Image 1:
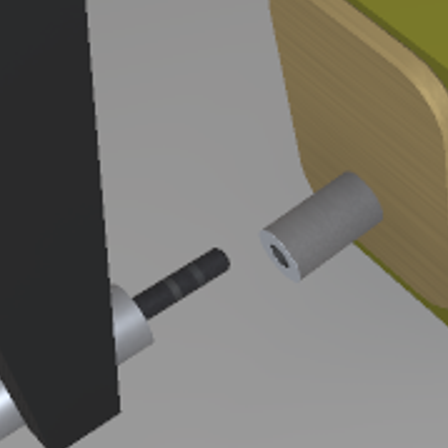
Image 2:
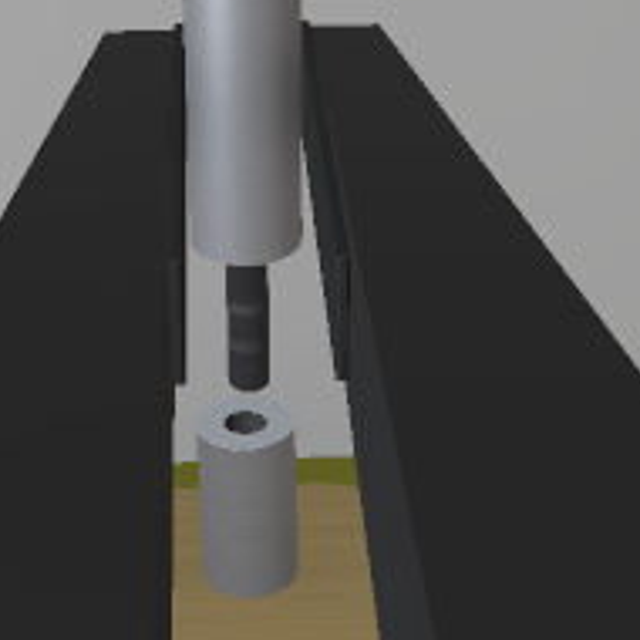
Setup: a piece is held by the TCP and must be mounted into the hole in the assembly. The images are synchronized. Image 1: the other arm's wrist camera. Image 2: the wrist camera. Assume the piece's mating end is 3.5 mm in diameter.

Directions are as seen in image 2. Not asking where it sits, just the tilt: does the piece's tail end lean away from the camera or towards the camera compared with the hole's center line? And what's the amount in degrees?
4° towards
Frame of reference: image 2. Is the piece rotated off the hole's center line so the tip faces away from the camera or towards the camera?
Away
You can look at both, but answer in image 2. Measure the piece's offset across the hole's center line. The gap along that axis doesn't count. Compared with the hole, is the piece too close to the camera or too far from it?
Too close
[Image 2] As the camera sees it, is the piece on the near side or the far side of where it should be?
the near side
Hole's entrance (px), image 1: (279, 256)
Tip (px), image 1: (224, 257)
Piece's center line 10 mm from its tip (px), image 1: (159, 297)
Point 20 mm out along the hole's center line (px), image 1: (158, 342)
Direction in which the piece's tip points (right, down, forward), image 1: [0.70, -0.50, 0.51]
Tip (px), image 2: (249, 384)
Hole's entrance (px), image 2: (245, 422)
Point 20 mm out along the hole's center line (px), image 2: (238, 215)
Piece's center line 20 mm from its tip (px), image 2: (245, 171)
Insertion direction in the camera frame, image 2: [0.03, 0.96, 0.28]
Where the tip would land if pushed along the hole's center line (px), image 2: (251, 465)
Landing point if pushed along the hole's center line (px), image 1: (270, 224)
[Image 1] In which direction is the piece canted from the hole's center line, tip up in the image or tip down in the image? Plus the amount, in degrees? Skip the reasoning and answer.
3° down
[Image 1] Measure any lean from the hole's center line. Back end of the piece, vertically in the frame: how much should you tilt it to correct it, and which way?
3°, down
